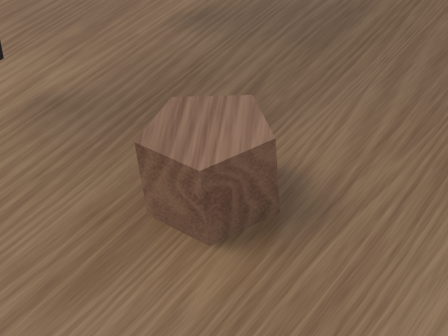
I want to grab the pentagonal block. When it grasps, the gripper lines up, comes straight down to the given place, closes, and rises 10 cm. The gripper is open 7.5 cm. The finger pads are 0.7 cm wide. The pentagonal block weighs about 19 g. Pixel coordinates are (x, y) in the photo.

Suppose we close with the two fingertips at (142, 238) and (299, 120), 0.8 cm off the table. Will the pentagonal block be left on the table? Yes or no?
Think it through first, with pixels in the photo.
Way in: clear.
The fingers overlap it by 2.0 cm from their tips.
Width at the pads: 3.9 cm
Once gripped, the pads press on it head-on.
Weight: about 19 g
Center of mass: (211, 164), 0.3 cm horizontally from the middle of where it's gripped
The pads can hold that.
Answer: No
